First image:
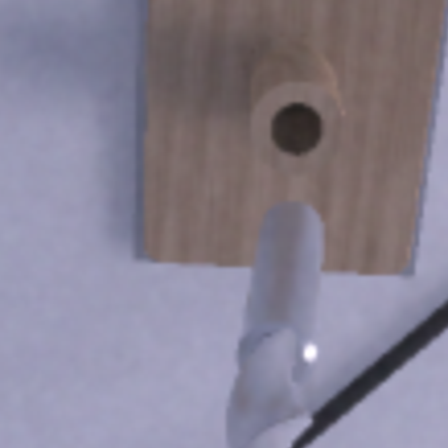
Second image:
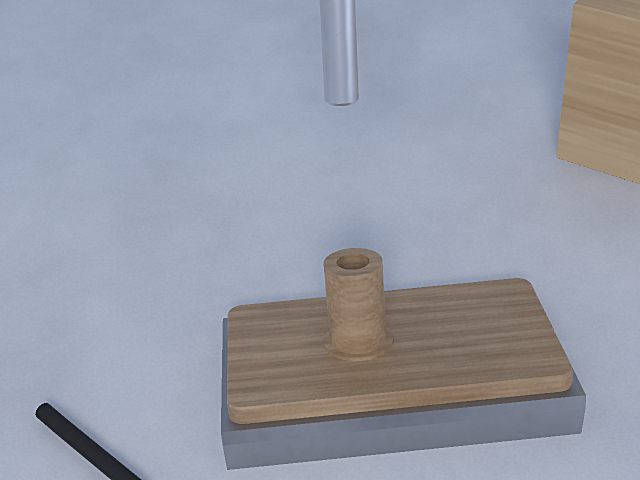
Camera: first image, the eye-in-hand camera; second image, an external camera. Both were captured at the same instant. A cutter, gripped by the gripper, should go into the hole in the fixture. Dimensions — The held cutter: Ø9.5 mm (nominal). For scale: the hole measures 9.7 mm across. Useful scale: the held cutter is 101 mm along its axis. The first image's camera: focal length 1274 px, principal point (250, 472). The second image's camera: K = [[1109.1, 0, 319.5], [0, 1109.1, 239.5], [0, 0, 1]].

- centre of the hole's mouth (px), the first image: (297, 129)
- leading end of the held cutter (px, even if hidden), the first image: (292, 229)
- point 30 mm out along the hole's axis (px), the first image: (302, 187)
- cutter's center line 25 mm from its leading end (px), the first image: (283, 294)
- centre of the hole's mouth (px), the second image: (353, 261)
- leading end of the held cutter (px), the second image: (341, 102)
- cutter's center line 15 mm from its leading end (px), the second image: (339, 48)
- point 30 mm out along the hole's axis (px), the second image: (346, 167)
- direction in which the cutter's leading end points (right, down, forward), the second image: [0.05, 0.92, 0.39]
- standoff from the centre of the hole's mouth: 48.4 mm
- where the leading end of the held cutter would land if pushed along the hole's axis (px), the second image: (352, 258)
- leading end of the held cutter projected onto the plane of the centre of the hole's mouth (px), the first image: (284, 128)
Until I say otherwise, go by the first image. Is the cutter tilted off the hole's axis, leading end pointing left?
no
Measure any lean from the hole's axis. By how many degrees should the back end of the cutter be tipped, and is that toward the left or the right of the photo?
4°, toward the right.
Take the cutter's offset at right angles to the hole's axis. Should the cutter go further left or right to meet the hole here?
right
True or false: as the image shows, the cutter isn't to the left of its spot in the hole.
False
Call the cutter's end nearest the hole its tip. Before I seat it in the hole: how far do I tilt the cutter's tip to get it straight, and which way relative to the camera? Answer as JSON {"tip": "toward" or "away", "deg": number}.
{"tip": "toward", "deg": 2}
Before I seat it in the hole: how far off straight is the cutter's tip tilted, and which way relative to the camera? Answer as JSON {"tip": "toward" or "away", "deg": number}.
{"tip": "away", "deg": 2}
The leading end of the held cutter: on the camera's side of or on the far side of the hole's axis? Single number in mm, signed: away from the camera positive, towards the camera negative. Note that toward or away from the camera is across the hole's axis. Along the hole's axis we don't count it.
-0.4
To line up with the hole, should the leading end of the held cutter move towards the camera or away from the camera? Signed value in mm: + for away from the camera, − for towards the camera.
0.4
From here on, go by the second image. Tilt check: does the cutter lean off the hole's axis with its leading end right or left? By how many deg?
1° left
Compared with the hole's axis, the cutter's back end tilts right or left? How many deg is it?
1° right
